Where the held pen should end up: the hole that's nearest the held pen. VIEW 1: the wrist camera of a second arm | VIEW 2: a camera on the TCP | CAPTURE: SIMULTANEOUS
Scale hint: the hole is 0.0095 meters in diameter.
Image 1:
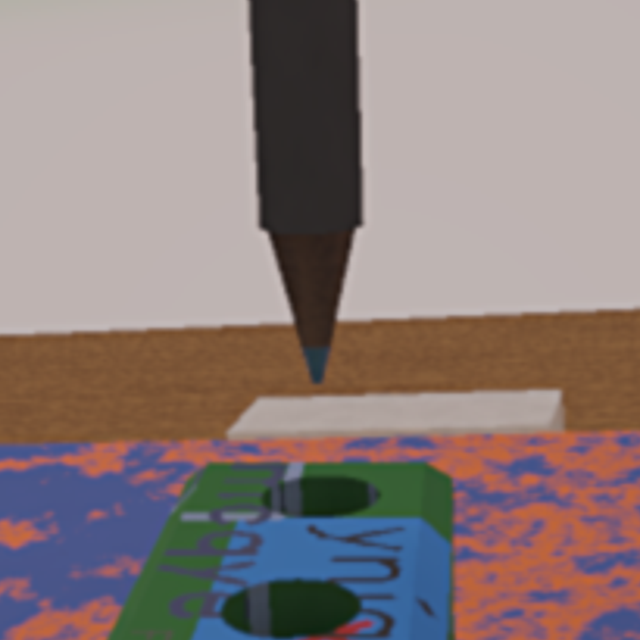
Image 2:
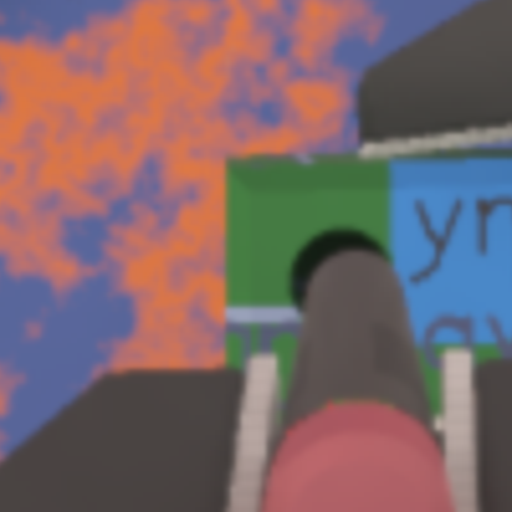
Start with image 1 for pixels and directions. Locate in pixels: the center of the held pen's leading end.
(317, 383)

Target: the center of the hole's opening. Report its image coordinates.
(320, 496)

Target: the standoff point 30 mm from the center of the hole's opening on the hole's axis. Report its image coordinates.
(304, 113)

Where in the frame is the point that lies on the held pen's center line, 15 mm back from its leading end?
(310, 187)

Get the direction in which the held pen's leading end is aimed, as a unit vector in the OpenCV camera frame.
[0.03, 0.96, 0.29]

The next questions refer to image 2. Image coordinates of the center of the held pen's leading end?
(355, 287)

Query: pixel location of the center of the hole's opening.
(342, 281)

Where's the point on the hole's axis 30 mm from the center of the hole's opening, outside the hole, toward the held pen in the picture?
(357, 312)

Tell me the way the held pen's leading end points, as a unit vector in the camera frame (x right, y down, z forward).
[-0.08, 0.09, 0.99]

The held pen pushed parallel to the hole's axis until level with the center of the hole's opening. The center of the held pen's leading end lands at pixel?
(350, 278)

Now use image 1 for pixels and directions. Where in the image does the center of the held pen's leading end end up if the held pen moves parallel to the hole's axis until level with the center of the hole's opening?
(322, 499)

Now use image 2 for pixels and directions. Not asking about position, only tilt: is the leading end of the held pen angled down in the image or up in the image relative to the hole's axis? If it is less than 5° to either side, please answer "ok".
ok

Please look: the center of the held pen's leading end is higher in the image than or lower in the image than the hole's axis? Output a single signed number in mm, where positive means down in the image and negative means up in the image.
-0.2
